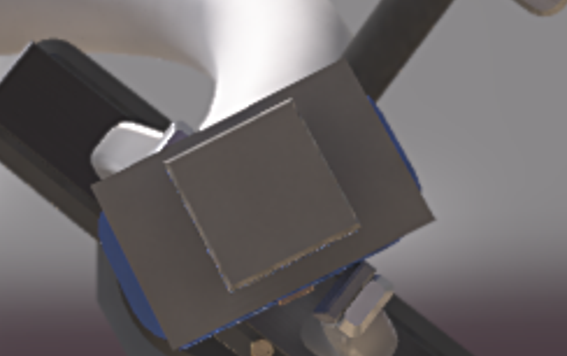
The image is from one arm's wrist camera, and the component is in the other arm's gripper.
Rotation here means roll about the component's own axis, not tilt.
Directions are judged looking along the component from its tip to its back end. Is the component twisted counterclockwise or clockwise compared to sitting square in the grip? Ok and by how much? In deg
clockwise, 25°
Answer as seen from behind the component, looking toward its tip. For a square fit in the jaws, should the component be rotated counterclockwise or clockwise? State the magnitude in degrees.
clockwise, 25°
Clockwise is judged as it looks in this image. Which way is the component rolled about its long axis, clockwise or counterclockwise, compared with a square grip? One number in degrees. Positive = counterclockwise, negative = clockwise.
-25
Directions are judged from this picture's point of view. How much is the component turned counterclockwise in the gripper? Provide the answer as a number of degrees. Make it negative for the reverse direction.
-25
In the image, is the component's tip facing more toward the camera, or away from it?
toward
